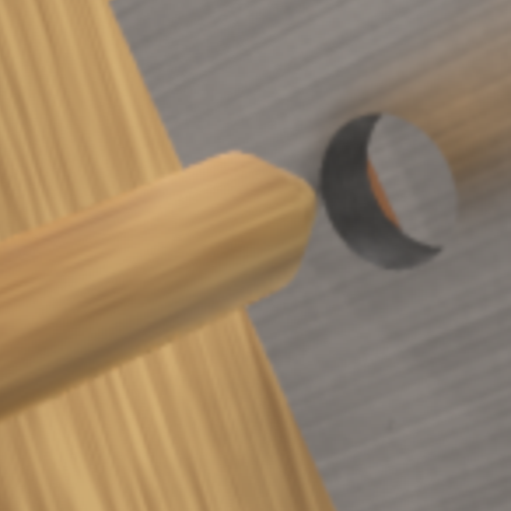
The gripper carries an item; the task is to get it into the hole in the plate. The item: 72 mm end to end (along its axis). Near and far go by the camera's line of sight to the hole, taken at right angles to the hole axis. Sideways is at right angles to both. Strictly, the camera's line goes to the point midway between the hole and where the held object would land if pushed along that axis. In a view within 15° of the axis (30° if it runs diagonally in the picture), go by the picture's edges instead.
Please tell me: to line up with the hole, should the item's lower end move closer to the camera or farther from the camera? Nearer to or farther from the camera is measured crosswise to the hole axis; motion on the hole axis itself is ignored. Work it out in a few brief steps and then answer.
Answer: Tip at [294, 202], hole at [387, 192]
Gap along the axis ≈ 2.3 mm
Pushed straight in, it lands at [315, 193]
Its miss has a component of 66.6 px farther from the camera
Scale that way ≈ 12.9 px/mm
Offset = 66.6 / 12.9 = 5.2 mm
Answer: Closer
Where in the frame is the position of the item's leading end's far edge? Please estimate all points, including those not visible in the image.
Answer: [274, 211]
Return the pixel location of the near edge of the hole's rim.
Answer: [448, 165]
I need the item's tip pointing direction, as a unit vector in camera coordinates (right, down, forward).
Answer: [0.56, -0.16, 0.81]
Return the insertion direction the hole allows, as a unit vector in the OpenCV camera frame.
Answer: [0.56, -0.16, 0.81]
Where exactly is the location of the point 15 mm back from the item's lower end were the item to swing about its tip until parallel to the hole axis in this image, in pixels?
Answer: [147, 267]
